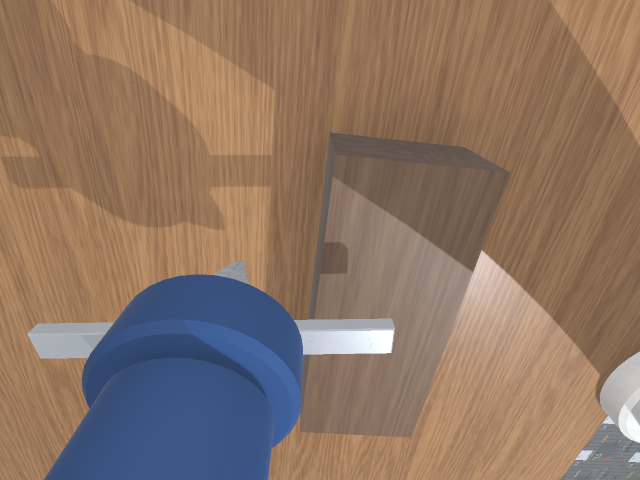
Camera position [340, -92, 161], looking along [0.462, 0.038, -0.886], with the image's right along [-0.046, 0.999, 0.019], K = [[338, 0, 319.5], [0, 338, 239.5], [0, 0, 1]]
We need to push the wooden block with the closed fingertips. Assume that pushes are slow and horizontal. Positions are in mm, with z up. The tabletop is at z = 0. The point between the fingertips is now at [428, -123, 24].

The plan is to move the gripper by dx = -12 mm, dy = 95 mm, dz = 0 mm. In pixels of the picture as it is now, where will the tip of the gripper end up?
[443, 251]

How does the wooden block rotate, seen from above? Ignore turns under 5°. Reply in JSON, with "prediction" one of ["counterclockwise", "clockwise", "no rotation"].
{"prediction": "clockwise"}

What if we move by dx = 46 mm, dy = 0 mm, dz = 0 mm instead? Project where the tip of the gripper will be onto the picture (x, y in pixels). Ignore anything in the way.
[246, 340]

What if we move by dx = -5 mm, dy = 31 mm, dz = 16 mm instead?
[305, 280]

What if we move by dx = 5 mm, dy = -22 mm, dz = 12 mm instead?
[187, 290]

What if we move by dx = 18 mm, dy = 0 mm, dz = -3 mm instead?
[244, 294]
